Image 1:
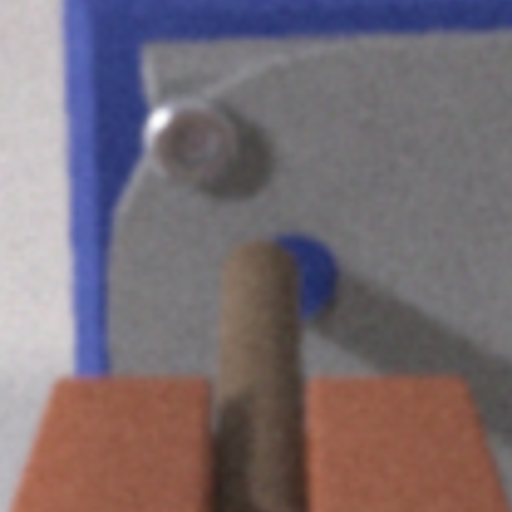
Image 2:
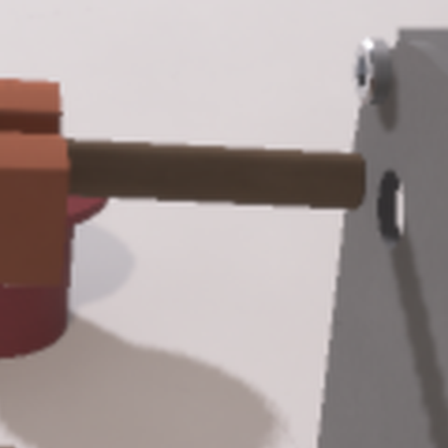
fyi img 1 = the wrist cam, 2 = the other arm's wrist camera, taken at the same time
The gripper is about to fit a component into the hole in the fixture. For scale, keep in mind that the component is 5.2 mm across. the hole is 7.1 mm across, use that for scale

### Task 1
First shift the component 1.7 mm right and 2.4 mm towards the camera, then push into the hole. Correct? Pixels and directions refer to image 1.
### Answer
Not yet. That move goes the wrong way. Swing the component's rear end 7.1° right and 2.6° away from the camera, pivoting on its tip. Move the component 1.7 mm right and 2.4 mm away from the camera. Then guide it straight in.
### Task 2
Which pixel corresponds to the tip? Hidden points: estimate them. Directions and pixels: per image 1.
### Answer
(260, 273)
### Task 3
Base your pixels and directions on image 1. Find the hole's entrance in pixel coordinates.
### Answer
(291, 283)
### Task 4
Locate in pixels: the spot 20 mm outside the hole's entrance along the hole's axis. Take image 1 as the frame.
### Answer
(339, 403)
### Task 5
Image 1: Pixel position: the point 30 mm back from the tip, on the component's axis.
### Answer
(260, 469)
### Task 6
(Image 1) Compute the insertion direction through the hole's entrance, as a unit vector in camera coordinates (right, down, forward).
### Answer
[-0.13, -0.41, 0.90]
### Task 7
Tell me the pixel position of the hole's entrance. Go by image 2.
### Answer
(390, 209)
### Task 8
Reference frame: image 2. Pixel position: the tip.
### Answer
(361, 181)
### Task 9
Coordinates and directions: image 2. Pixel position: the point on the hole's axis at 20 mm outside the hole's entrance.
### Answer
(171, 209)
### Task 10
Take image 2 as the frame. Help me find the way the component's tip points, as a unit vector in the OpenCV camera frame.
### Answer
[1.00, 0.05, 0.02]
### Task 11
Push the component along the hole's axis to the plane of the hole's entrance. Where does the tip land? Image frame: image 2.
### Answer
(384, 181)
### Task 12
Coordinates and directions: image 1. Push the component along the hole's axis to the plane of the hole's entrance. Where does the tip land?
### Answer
(256, 262)
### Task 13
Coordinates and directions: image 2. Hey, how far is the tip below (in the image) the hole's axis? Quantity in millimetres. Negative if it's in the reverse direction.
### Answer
-2.4
